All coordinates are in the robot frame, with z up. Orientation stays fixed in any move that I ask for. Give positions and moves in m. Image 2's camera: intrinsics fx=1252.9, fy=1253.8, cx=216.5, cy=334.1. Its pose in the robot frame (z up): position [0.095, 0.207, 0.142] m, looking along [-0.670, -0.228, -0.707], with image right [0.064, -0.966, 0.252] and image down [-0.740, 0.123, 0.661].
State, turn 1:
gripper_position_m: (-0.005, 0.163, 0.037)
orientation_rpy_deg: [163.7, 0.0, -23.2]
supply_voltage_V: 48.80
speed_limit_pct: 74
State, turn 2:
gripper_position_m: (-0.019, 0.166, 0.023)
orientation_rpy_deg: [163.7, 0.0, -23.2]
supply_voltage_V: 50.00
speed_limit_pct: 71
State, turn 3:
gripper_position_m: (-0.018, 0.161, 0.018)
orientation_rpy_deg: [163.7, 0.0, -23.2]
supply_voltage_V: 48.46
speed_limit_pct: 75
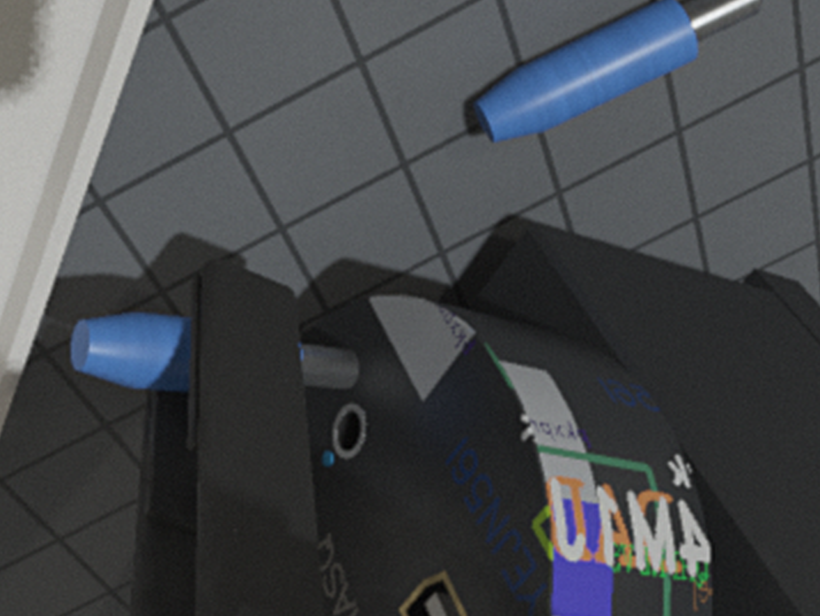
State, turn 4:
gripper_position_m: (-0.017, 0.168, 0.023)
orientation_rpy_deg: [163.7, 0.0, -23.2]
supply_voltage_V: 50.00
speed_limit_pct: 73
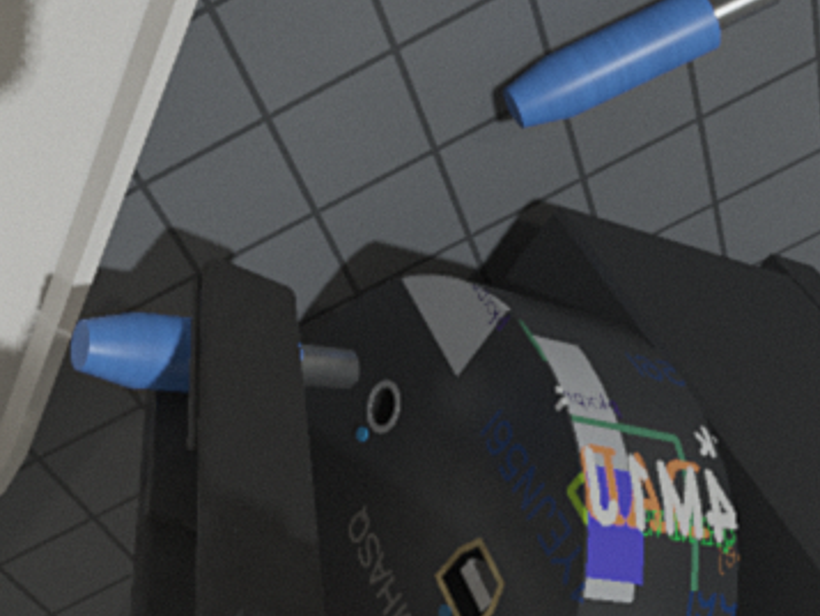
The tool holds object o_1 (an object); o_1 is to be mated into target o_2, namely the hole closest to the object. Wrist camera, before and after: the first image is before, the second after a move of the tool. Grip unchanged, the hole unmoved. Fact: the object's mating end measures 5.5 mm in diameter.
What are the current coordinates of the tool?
(-0.017, 0.168, 0.023)
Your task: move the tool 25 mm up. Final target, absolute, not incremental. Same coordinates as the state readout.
(-0.017, 0.168, 0.048)
